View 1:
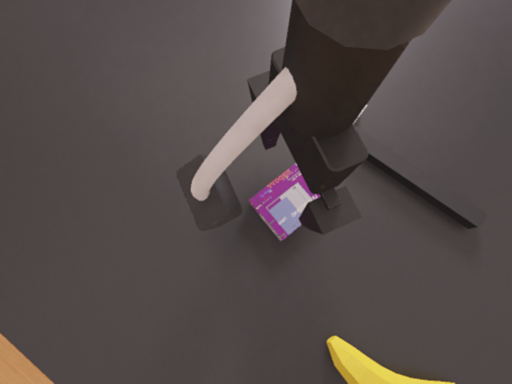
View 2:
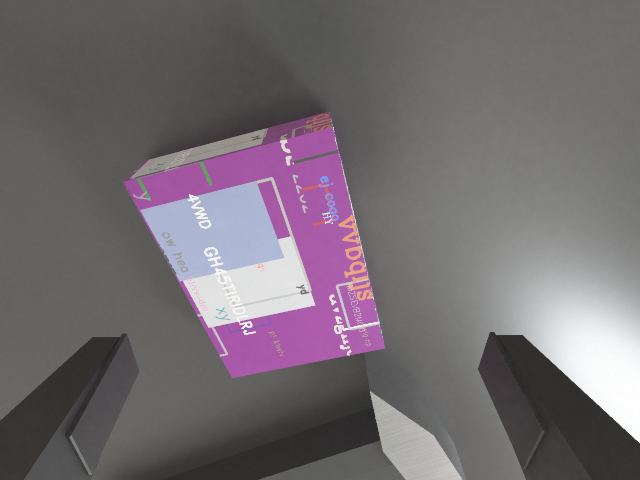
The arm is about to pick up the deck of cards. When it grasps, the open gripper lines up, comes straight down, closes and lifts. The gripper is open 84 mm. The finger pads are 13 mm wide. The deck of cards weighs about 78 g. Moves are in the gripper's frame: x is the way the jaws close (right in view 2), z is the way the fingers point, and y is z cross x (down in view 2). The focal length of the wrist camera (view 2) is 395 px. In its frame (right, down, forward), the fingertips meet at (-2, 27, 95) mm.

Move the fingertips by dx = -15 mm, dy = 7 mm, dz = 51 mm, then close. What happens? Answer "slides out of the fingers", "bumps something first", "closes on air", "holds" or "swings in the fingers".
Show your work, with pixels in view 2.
Open fingertips: (150, 257) and (386, 257)
Their height above the table: 8 mm
Way in: clear.
The fingers overlap it by 10 mm from their tips.
Width at the pads: 67 mm
Once gripped, the pads press on it about 15° from head-on.
Weight: about 78 g
Center of mass: (274, 262), 2 mm horizontally from the middle of where it's gripped
The pads can hold that.
Answer: holds
